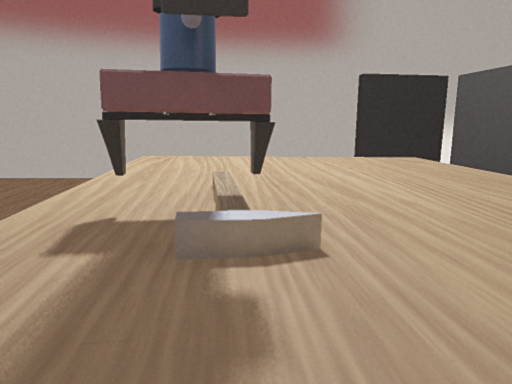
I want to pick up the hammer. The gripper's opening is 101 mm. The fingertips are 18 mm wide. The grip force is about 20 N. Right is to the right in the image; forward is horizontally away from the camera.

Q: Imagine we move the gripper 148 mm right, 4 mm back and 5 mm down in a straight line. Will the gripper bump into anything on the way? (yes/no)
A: no
